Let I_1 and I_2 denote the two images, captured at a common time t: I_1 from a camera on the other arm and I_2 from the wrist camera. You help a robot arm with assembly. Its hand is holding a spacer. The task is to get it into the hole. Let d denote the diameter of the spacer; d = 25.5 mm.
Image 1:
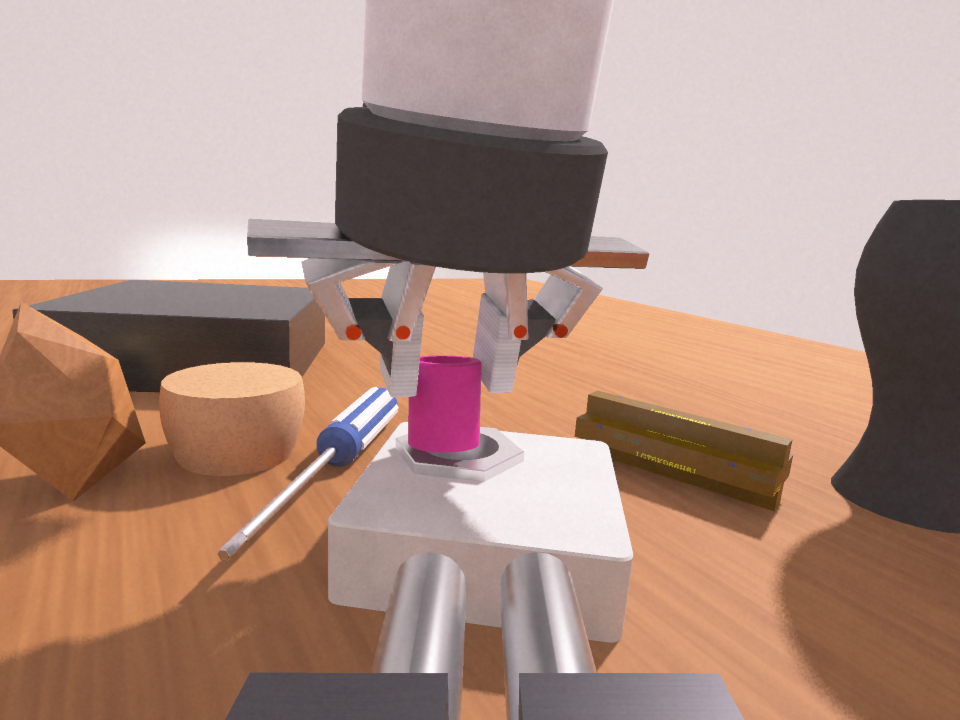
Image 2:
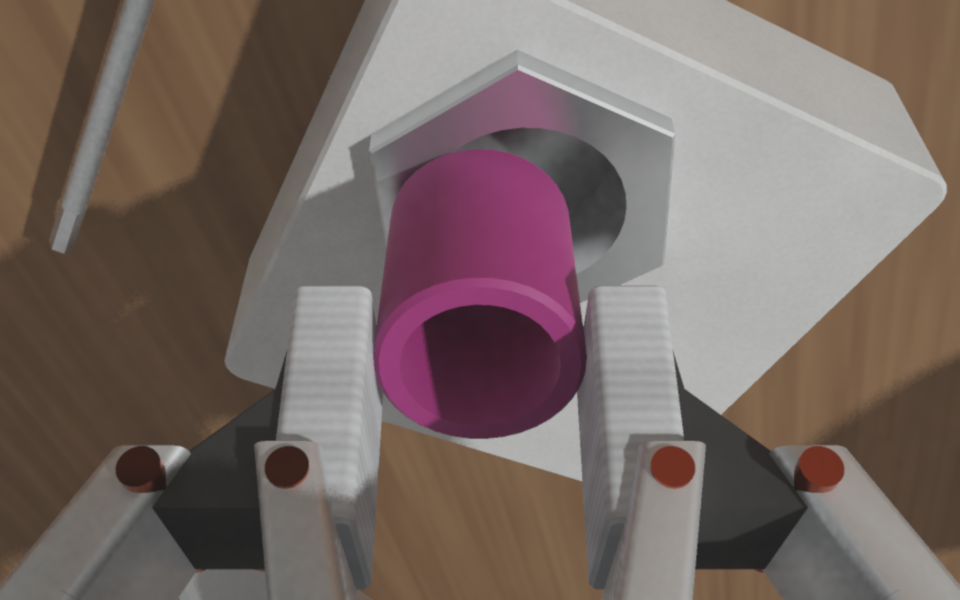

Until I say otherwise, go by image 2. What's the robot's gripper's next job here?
Tilt the spacer's rear end 7 degrees farther from the camera, pivoting on its leading end. Move the spacer 6 mm right and 1 mm closer to the camera. Then guide it straight in.
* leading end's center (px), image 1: (443, 442)
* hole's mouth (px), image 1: (459, 444)
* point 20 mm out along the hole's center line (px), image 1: (462, 391)
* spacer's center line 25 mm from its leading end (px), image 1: (445, 373)
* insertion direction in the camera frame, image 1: [-0.06, 0.97, 0.24]
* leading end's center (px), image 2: (479, 228)
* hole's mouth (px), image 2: (524, 212)
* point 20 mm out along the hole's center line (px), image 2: (529, 312)
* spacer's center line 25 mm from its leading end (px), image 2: (480, 341)
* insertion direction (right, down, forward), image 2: [0.00, -0.70, 0.72]
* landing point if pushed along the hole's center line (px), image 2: (479, 220)
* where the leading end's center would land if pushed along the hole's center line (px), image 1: (443, 446)
